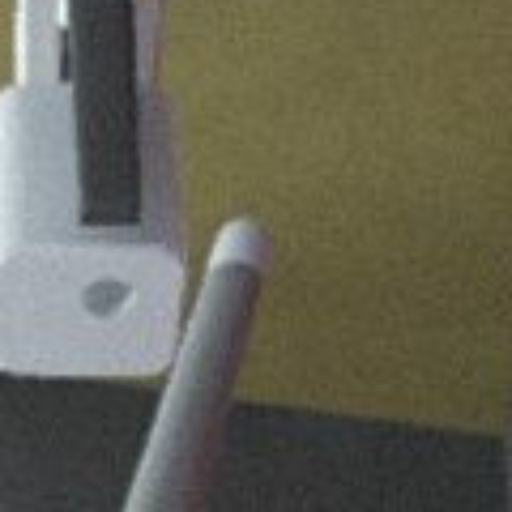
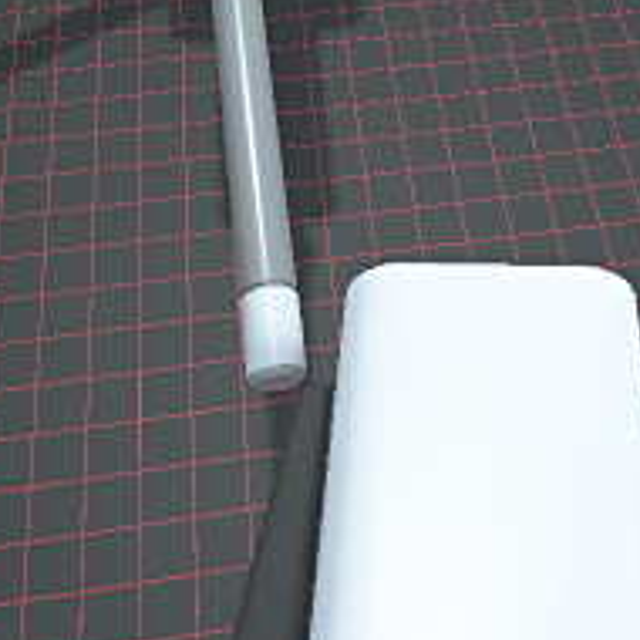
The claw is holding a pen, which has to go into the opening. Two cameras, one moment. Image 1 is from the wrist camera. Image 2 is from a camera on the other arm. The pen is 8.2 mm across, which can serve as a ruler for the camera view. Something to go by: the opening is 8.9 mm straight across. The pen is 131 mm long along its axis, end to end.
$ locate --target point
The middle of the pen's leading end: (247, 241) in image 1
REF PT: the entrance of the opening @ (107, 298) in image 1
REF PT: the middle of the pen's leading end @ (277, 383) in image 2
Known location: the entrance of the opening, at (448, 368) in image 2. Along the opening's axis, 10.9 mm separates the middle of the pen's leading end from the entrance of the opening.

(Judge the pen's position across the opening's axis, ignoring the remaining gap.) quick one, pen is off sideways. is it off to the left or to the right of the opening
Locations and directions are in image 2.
to the left
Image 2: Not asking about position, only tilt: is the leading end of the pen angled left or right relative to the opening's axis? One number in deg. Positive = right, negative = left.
13
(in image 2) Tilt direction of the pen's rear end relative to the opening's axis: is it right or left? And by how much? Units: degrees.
left, 13 degrees
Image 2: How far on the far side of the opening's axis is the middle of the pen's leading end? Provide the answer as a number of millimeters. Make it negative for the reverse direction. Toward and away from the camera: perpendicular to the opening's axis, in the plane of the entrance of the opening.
21.5
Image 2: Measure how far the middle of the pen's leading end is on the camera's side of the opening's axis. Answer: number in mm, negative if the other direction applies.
-21.5
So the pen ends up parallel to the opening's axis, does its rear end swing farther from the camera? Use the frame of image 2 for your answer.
yes
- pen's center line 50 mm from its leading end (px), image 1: (186, 437)
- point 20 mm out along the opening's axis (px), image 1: (111, 387)
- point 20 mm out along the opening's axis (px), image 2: (450, 239)
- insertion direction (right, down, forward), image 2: [-0.02, 0.64, -0.77]
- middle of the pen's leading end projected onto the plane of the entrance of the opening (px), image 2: (266, 456)
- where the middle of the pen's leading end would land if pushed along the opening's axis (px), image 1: (240, 193)
